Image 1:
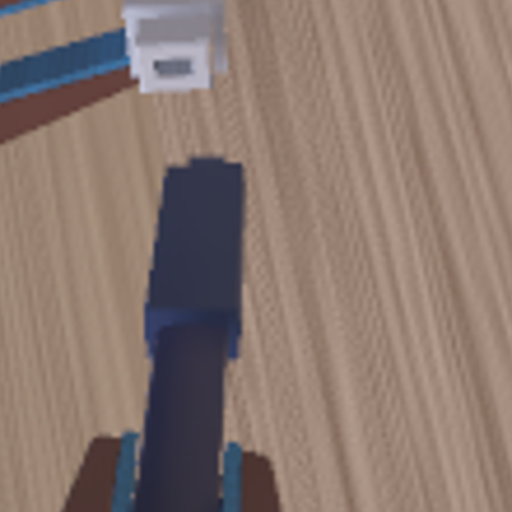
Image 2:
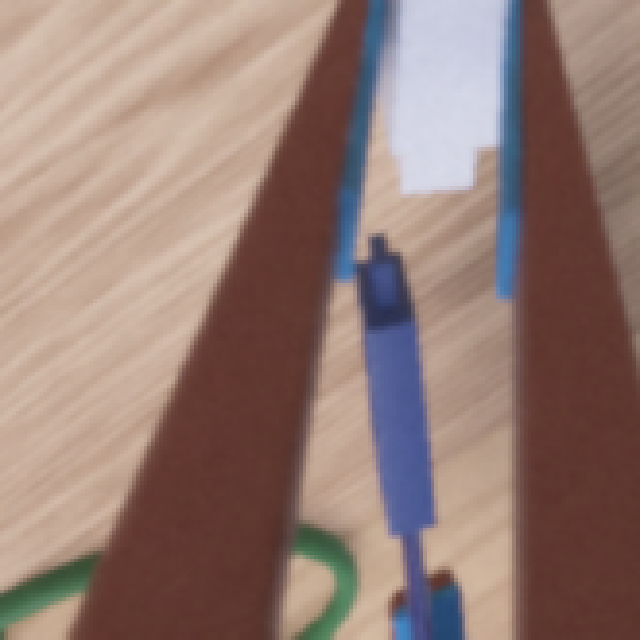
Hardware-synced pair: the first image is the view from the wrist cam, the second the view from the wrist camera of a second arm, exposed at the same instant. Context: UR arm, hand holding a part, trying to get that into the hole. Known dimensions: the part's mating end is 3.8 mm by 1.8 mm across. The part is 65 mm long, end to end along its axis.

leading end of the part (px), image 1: (208, 163)
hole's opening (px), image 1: (174, 68)
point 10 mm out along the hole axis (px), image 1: (171, 119)
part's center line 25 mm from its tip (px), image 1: (195, 296)
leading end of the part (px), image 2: (379, 248)
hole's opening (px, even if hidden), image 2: (428, 157)
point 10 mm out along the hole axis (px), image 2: (421, 246)
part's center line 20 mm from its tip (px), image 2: (397, 410)
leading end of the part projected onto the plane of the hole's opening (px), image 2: (387, 130)
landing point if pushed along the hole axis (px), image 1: (209, 90)
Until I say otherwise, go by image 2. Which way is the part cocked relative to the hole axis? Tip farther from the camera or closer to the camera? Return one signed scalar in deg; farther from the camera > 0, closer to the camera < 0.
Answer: -1
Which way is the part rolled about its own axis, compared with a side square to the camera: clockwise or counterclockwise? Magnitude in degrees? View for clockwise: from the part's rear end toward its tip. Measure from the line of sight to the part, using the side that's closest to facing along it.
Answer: Can't tell exactly from this view: probably between 13° clockwise and 15° counterclockwise. I'd look again from closer, or from another side.
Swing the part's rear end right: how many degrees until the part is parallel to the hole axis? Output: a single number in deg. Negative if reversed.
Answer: -8
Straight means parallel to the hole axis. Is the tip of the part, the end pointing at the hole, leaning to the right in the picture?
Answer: No
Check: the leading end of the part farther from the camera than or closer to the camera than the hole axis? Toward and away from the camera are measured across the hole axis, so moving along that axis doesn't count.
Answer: farther
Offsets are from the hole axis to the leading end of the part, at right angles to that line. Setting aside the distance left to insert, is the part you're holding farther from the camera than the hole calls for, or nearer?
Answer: Farther
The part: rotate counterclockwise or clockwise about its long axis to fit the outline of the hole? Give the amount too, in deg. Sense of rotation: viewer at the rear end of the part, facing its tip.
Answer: Can't tell exactly from this view: probably between 7° clockwise and 22° counterclockwise. A closer look or another angle would help.
